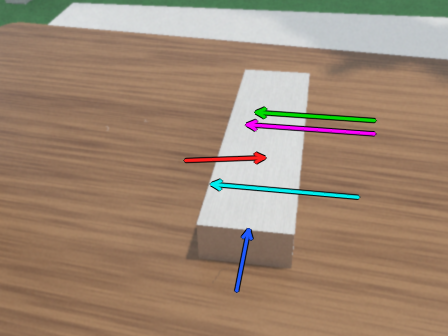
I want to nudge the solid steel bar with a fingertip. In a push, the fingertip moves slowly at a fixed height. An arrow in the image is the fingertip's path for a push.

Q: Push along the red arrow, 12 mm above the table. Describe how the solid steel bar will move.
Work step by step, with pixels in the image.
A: The push goes from (185, 160) to (263, 157).
In the image, it goes mostly right.
The center of mass is at (263, 149). Projected to the push's height, it's at (264, 145).
The push's line passes below the center of mass.
Pushing right, below the center of mass, turns it counterclockwise.
Answer: It slides, and turns counterclockwise by about 15° (seen from above).
